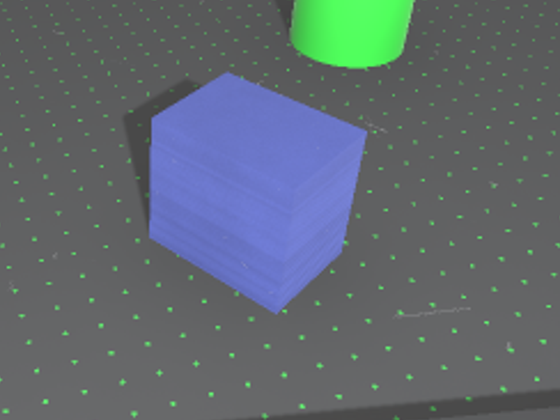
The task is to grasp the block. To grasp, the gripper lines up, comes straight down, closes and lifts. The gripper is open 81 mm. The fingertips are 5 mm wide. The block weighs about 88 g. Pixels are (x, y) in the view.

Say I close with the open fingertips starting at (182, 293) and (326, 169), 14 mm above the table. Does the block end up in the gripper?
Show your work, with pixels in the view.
Way in: clear.
The fingers overlap it by 35 mm from their tips.
Width at the pads: 37 mm
Once gripped, the pads press on it head-on.
Weight: about 88 g
Center of mass: (250, 188), 7 mm horizontally from the middle of where it's gripped
The pads can hold that.
Answer: Yes
